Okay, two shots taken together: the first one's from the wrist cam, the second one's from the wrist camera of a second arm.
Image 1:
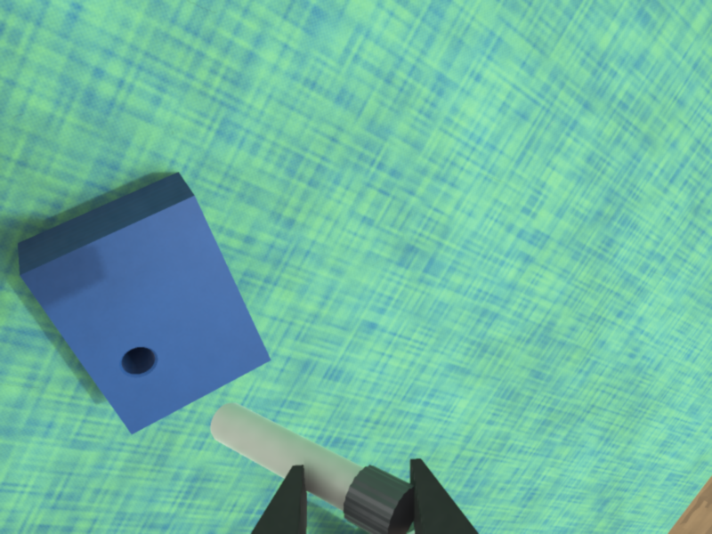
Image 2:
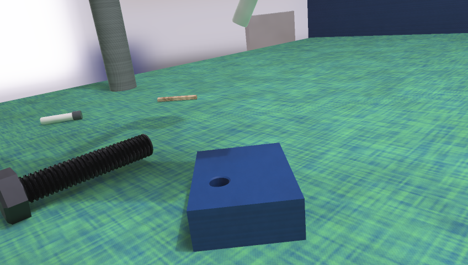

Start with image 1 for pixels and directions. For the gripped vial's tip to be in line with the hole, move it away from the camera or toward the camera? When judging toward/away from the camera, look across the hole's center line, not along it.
away

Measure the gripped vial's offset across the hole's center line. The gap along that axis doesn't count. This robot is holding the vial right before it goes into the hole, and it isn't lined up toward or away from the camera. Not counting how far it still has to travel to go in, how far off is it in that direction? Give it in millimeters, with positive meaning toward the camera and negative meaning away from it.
+33.5 mm
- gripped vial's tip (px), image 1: x=224, y=420
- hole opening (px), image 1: x=138, y=362
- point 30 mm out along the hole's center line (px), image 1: x=155, y=414
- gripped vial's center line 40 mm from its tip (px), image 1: x=364, y=494
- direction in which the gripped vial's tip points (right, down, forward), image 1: [-0.81, -0.25, 0.53]
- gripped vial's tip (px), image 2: x=239, y=24
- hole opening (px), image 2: x=219, y=181
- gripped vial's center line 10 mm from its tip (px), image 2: x=245, y=6
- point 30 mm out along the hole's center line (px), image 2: x=212, y=131
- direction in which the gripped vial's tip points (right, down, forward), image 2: [-0.38, 0.84, 0.38]
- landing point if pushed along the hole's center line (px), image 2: x=251, y=155
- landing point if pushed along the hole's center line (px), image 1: x=156, y=267

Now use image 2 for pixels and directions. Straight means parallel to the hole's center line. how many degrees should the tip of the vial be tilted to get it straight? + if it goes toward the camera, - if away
+6°
